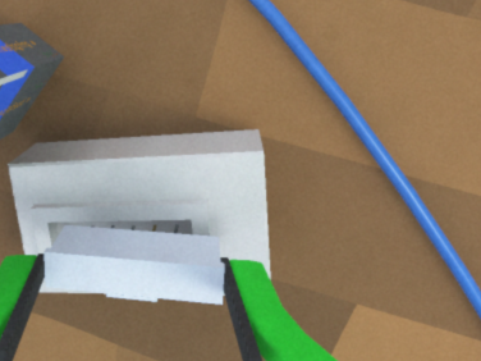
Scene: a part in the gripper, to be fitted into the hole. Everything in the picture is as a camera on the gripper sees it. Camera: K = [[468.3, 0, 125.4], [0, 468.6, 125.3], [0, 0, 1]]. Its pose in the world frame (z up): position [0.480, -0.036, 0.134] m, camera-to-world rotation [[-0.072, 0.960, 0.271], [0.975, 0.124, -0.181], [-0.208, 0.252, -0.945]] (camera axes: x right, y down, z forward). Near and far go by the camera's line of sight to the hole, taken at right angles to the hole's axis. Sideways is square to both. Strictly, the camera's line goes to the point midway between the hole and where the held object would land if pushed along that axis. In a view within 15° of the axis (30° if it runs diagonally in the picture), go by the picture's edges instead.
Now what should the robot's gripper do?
Tilt the part's tail end 2.2° left, pivoting on its leading end. Twist it 7.0° counterclockwise, as seen from its tail end. Move the part 6.0 mm left and 2.9 mm to the far side. Then slide it straight in.

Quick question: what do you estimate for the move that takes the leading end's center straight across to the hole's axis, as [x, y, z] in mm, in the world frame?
[1.2, -6.6, 0.0]

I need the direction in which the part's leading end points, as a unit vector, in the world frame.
[0.02, -0.05, -1.00]

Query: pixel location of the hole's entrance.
(118, 236)

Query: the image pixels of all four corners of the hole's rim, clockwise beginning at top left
(47, 222), (191, 219), (194, 251), (52, 251)

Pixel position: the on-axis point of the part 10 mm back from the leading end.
(134, 266)

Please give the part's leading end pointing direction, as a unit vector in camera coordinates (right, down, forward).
[0.16, -0.24, 0.96]

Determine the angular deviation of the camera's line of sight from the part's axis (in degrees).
29.3°

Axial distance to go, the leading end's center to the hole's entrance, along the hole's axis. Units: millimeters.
4.7 mm

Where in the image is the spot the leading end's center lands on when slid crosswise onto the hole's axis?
(114, 245)

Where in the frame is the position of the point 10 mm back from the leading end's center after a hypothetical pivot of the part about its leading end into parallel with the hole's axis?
(132, 266)
